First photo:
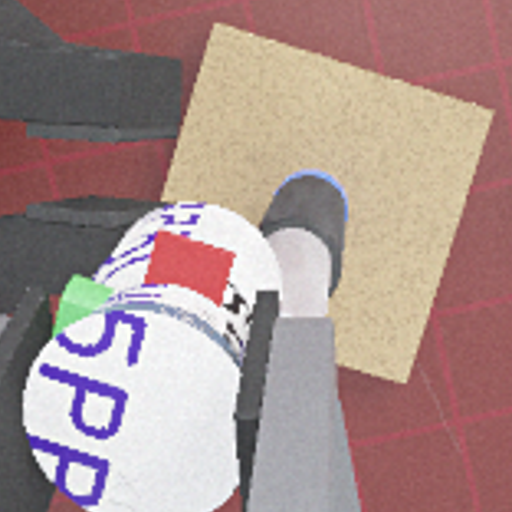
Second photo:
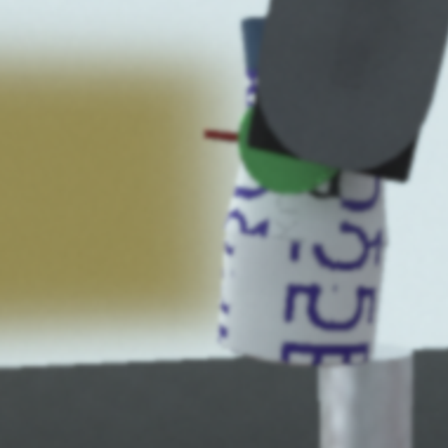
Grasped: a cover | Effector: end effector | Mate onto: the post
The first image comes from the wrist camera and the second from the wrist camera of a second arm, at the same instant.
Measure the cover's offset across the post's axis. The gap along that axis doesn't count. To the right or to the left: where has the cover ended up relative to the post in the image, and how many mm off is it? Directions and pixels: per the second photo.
To the left, 9.0 mm

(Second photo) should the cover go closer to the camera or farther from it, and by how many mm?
farther from the camera, 7.5 mm

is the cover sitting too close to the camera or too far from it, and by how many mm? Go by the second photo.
too close to the camera, 7.5 mm

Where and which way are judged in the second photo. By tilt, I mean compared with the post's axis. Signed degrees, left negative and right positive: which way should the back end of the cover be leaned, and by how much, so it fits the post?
-6°
